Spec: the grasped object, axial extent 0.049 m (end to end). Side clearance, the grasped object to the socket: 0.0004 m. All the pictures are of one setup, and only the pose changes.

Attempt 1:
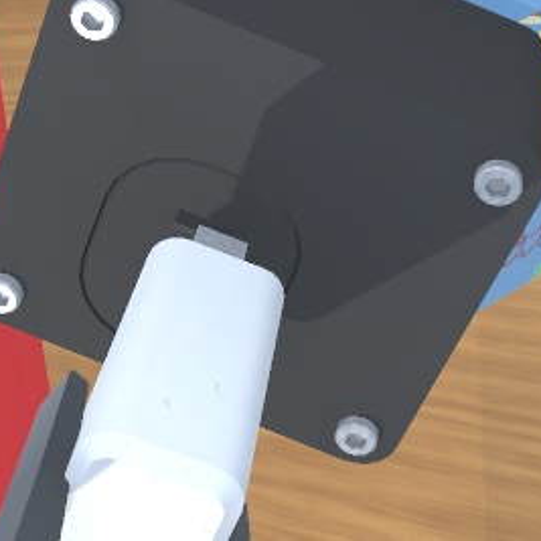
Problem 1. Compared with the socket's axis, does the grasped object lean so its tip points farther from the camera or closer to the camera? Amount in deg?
farther, 6.2 degrees
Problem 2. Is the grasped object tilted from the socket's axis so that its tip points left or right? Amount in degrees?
left, 2.0 degrees
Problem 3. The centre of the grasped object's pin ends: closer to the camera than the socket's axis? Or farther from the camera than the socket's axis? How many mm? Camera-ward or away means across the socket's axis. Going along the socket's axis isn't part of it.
farther, 0.1 mm
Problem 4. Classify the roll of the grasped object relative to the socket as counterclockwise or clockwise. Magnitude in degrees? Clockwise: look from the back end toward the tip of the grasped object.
clockwise, 0.2 degrees

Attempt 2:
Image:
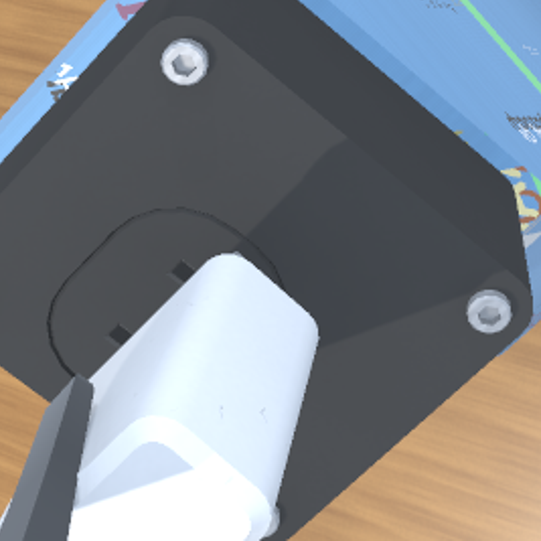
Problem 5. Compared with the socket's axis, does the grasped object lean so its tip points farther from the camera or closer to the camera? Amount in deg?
farther, 2.7 degrees
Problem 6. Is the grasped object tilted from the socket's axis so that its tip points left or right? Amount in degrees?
right, 5.1 degrees
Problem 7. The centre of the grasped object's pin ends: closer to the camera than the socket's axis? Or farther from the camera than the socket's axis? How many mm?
closer, 5.7 mm
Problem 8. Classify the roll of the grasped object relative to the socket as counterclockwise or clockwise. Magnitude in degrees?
0.0 degrees
